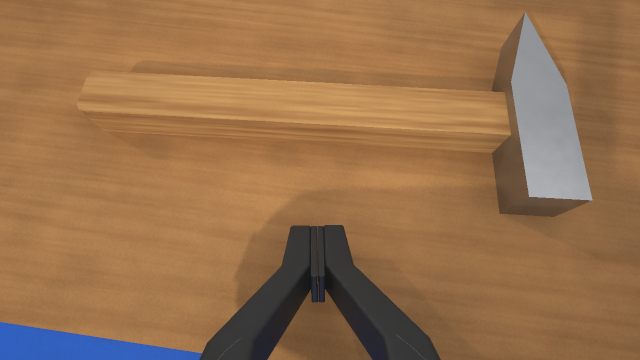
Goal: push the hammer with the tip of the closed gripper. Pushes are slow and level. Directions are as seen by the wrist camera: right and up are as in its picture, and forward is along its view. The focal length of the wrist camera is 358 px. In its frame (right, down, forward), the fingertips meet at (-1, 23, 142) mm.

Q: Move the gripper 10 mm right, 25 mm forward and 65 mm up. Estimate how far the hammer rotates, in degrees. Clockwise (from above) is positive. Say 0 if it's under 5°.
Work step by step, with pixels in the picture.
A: The push goes from (317, 238) to (338, 89).
In the picture, it goes mostly up.
The center of mass is at (500, 125). Projected to the push's height, it's at (496, 129).
The push's line passes left of the center of mass.
Pushing up, left of the center of mass, turns it clockwise.
Answer: 20

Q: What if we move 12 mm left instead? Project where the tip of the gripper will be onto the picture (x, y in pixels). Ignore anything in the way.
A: (286, 238)
